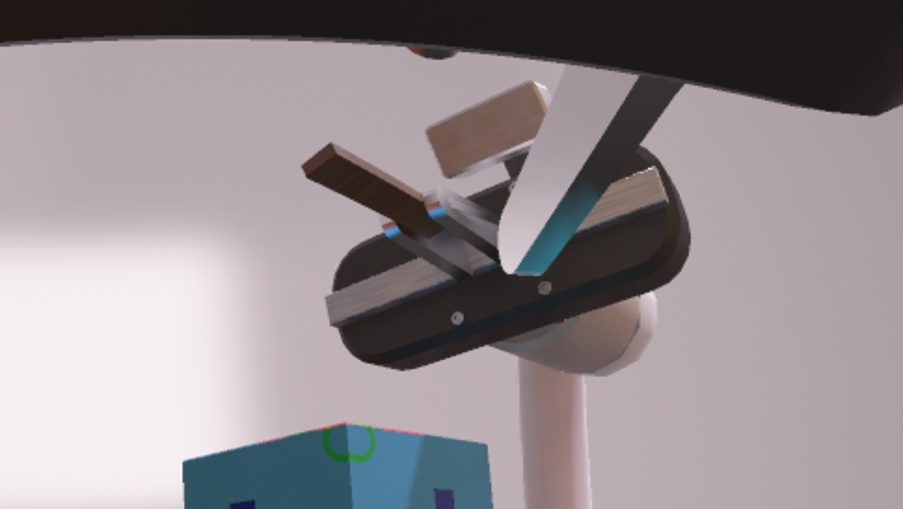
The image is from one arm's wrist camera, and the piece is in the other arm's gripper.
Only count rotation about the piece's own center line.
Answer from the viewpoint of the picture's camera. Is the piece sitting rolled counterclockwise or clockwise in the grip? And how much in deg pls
12.3° counterclockwise
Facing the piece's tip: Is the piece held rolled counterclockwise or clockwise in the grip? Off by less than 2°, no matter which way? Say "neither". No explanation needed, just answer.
Counterclockwise
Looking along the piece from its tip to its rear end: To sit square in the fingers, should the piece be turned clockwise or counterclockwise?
Clockwise
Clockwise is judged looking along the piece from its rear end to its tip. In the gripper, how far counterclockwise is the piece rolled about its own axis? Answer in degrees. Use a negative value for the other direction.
-12.3
